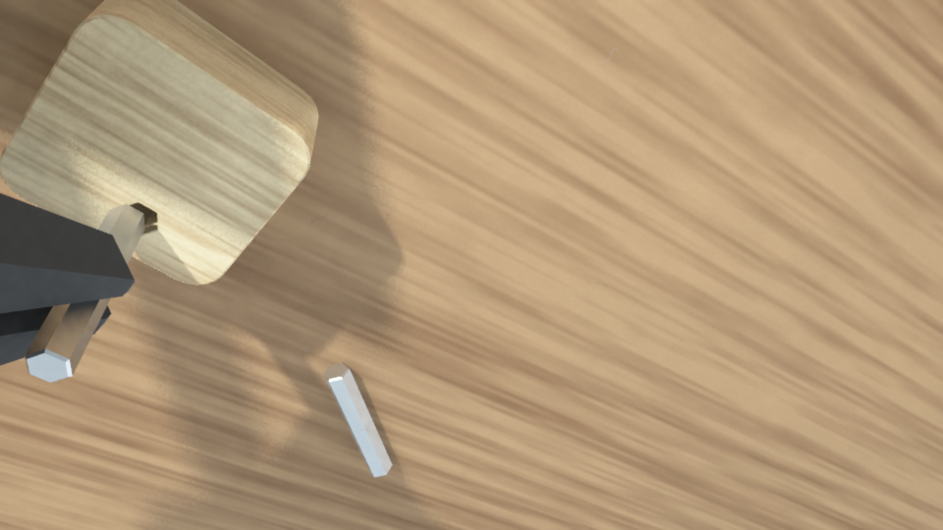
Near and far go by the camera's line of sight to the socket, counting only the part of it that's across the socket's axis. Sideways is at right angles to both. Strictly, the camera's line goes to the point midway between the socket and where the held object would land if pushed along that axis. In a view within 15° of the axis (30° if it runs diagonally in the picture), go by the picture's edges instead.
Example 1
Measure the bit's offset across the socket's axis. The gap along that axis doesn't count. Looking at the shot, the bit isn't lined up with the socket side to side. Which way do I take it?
Right
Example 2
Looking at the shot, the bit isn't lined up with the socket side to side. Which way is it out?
Left
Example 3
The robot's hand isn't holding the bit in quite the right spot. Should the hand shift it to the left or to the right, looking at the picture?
It should shift it to the right.
